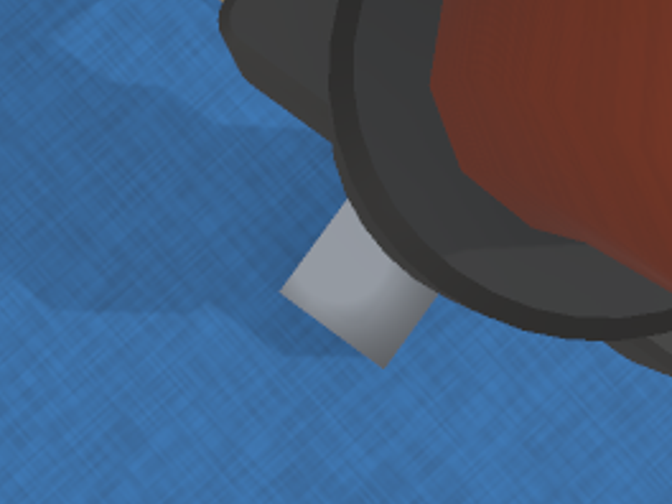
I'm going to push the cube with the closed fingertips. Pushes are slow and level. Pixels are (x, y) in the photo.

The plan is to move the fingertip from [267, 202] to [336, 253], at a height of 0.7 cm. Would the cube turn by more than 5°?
No
